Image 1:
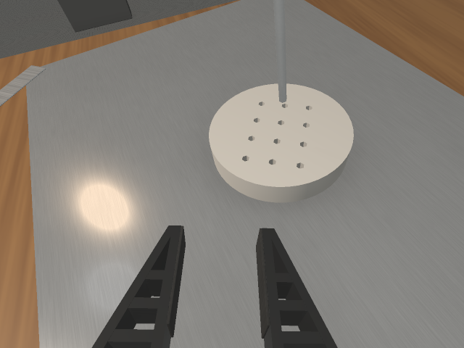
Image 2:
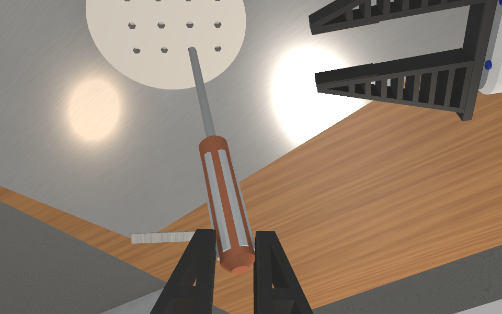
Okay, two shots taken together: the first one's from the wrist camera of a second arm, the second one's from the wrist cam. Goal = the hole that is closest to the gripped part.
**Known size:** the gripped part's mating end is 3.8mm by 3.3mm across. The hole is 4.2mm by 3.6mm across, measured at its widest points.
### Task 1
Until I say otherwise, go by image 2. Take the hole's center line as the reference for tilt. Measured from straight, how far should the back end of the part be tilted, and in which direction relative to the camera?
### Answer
3°, toward the camera
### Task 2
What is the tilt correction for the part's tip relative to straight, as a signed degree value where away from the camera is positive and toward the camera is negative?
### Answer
+3°
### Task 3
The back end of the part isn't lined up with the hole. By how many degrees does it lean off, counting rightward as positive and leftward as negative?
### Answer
+4°
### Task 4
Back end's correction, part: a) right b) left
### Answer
b
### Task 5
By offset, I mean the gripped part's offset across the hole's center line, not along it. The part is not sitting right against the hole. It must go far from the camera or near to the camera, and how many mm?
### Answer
Far from the camera, by 2.4 mm.
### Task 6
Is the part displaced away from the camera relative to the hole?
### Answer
No
